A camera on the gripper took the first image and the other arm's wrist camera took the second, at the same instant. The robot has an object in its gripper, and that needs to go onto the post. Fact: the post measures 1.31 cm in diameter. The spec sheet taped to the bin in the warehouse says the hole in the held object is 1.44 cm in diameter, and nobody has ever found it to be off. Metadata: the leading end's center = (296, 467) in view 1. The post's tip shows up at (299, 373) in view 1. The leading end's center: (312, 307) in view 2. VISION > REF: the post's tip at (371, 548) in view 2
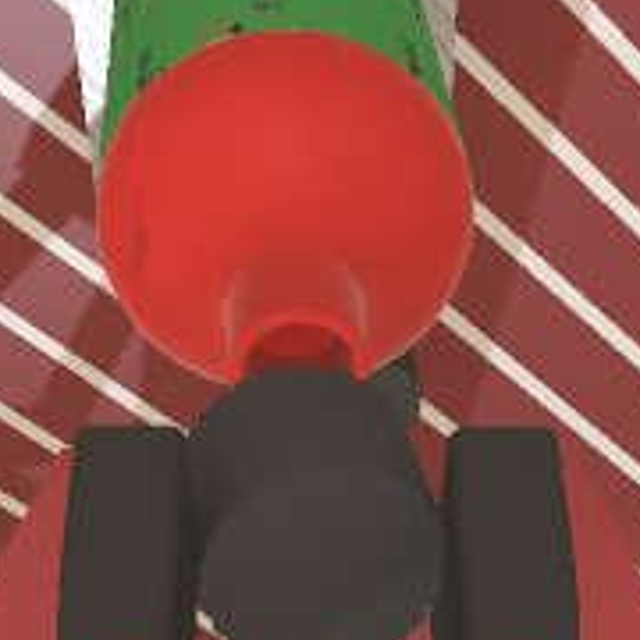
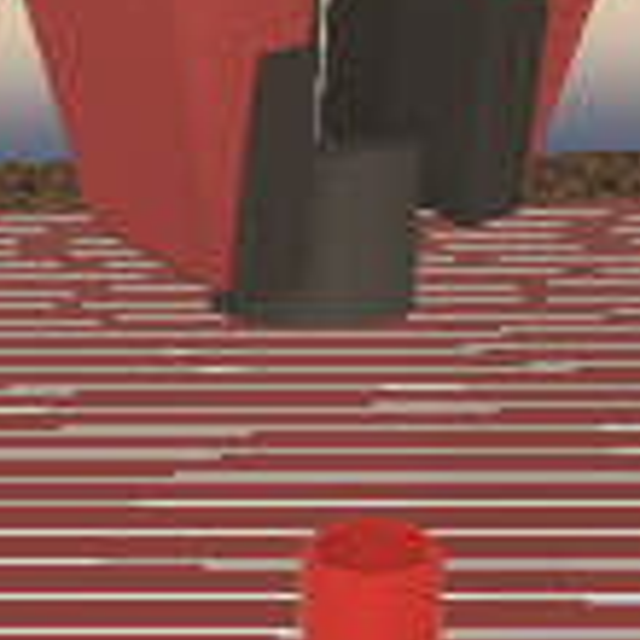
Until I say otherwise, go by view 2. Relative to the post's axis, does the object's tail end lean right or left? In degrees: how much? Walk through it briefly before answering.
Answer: Leading end at (312, 307)
10 mm back along its center line: (313, 192)
If it were straight, that would be at (311, 195)
The difference has a component of 1.6 px right
At about 11.7 px/mm, that's 1.6 / 11.7 = 0.1 mm
Its tail end leans asin(0.1 / 10) = 1° that way, so its leading end points left
Answer: 1° right
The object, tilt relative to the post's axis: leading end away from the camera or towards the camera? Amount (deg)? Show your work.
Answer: If it were straight, the object would be seen about 72° from end-on
It's seen about 80° from end-on
Its tail end leans 80 - 72 = 8° away from the camera, so its leading end points towards the camera
Answer: 8° towards
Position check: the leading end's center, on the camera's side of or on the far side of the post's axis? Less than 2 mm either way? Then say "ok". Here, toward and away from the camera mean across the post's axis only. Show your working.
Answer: View 2: leading end at (312, 307), post at (371, 548)
View 1: leading end at (296, 467), post at (299, 373)
Let g be the gap along the axis, d the offset away from view 2's camera, and s the offset to the right in view 2
s ≈ -5.4 mm
In view 2 it looks 21.1 mm out along the axis: 0.9 g + 0.44 d + 0.01 s = 21.1
In view 1 it looks 7.1 mm out along the axis: 0.57 g - 0.55 d + 0.61 s = 7.1
Solving: g = 21.7 mm, d = 3.6 mm
Answer: Far side
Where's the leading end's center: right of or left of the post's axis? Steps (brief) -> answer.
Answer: Leading end at (312, 307), post at (371, 548)
Gap along the axis ≈ 21.7 mm
Pushed straight on, it lands at (313, 531)
Its miss has a component of 58.3 px left
Scale that way ≈ 10.88 px/mm
Offset = 58.3 / 10.88 = 5.4 mm
Answer: Left
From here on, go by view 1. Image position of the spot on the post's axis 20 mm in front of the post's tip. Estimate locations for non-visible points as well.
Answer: (312, 514)
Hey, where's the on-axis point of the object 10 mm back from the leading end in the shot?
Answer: (316, 542)
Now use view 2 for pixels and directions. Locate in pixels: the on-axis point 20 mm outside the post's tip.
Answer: (374, 339)
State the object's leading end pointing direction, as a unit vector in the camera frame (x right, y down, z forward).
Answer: [0.01, 0.95, 0.31]
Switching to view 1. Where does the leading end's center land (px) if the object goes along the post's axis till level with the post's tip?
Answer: (283, 314)
